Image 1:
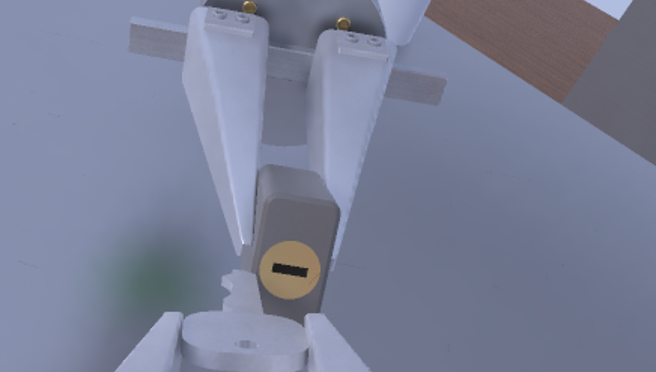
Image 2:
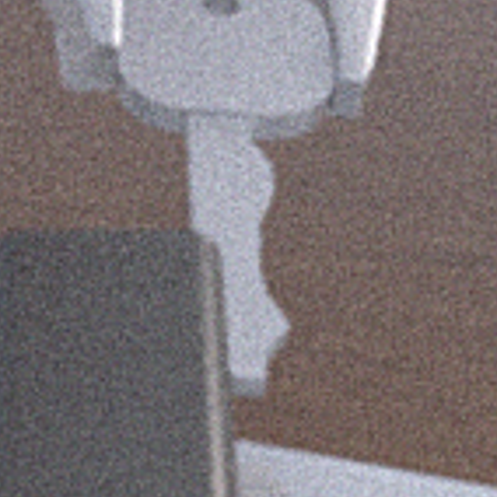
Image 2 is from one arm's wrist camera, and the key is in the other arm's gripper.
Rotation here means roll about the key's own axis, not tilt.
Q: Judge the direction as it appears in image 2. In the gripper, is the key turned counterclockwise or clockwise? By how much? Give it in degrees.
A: Counterclockwise, 4.0°

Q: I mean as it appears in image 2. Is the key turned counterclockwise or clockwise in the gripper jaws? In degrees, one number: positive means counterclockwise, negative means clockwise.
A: 4.0

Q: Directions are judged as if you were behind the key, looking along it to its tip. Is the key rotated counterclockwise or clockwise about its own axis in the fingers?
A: Clockwise

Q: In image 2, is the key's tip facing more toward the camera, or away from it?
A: Toward
